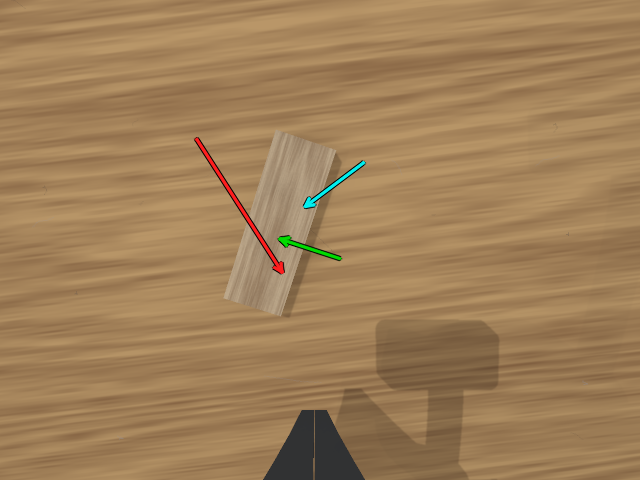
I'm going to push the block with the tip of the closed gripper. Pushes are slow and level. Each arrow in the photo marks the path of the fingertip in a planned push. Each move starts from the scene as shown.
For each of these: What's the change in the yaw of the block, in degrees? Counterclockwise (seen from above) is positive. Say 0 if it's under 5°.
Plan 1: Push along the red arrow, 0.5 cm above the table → 33
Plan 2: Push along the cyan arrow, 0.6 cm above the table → 11
